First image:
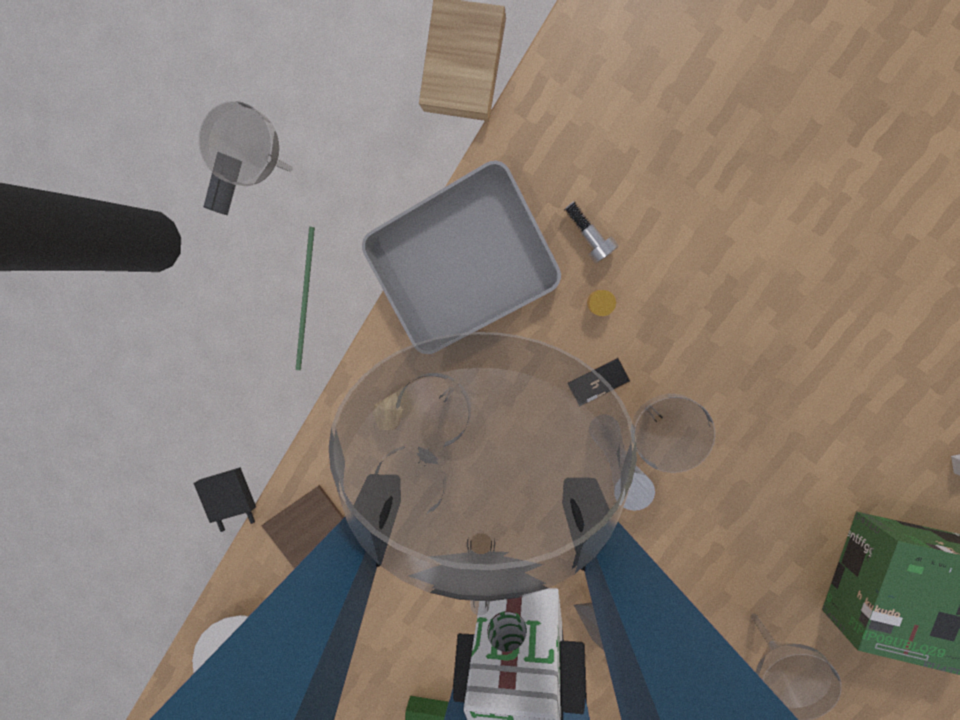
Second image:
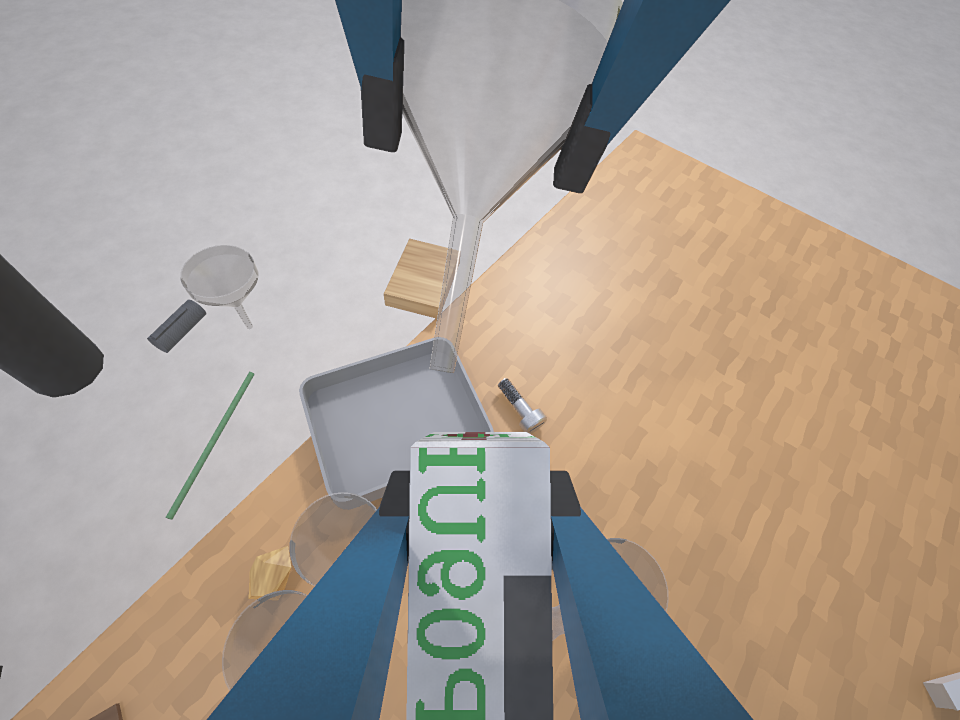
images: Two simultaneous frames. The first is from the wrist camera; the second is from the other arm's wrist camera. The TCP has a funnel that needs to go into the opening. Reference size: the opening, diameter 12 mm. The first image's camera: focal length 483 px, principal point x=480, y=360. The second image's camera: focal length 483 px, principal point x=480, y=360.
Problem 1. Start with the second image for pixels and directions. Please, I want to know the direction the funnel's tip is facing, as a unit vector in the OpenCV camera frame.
[-0.17, 0.99, 0.00]

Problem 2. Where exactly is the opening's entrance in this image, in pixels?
x=468, y=435

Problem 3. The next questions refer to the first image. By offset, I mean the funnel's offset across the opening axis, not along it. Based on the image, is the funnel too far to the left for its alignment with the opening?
Yes

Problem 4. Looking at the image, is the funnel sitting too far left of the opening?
Yes

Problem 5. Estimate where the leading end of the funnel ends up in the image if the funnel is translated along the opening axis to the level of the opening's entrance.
x=487, y=630

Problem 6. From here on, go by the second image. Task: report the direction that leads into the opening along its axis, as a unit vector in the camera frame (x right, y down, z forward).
[0.00, 1.00, -0.10]

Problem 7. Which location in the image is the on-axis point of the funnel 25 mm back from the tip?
x=460, y=260

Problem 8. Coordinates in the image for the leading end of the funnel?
x=441, y=370

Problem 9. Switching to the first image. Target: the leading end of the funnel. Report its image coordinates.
x=480, y=605

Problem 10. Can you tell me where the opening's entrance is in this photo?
x=506, y=630

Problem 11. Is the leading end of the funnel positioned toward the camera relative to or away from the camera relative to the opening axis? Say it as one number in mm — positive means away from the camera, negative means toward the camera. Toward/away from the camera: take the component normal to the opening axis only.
1.8

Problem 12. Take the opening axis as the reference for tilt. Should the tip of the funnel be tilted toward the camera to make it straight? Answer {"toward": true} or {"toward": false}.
{"toward": true}

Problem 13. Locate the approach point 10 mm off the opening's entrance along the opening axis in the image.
x=502, y=612

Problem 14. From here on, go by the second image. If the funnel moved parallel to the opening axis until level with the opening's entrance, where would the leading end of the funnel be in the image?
x=441, y=435

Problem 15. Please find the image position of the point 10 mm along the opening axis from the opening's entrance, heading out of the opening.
x=468, y=389

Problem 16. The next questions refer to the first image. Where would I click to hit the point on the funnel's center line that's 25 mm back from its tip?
x=480, y=562

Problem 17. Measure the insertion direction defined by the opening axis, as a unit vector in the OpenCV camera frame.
[0.15, 0.82, 0.55]

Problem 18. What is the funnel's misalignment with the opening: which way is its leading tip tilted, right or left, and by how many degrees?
Left, 7 degrees

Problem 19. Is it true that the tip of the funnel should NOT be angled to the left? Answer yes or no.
yes
